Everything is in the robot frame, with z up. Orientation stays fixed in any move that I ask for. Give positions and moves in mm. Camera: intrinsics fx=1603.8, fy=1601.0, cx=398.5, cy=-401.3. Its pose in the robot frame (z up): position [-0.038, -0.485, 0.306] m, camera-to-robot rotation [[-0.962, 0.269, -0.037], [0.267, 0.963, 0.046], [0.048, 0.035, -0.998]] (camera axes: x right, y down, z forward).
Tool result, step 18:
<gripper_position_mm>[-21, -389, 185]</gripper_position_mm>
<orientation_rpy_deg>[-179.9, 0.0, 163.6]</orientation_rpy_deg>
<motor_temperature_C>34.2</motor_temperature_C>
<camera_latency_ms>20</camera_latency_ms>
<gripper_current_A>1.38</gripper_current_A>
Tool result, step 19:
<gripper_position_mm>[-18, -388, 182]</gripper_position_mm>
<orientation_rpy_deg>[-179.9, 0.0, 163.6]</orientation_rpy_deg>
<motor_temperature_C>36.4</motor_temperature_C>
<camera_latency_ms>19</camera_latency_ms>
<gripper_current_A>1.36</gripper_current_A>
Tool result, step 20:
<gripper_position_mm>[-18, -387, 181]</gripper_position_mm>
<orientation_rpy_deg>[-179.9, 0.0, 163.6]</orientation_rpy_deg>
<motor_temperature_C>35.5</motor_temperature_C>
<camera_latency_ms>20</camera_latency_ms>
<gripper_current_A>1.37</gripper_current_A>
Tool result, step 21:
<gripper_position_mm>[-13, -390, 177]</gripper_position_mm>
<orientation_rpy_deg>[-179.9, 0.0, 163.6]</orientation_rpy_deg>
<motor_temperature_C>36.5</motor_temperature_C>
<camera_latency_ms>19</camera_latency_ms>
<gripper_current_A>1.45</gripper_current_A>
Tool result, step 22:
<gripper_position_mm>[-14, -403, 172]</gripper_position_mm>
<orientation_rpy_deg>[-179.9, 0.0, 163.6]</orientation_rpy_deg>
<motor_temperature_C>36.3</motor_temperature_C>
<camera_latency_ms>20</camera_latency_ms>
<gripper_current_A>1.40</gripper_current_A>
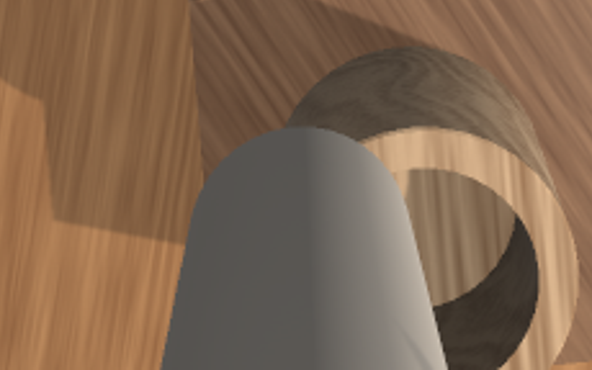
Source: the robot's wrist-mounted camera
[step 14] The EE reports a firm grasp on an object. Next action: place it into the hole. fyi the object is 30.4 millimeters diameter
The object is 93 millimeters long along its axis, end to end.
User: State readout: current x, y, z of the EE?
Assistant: [-14, -403, 172]

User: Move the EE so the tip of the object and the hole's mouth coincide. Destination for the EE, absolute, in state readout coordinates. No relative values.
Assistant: [-28, -391, 170]

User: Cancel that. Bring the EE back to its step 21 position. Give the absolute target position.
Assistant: [-13, -390, 177]

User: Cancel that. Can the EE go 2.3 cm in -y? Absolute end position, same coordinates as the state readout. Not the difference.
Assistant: [-14, -426, 172]
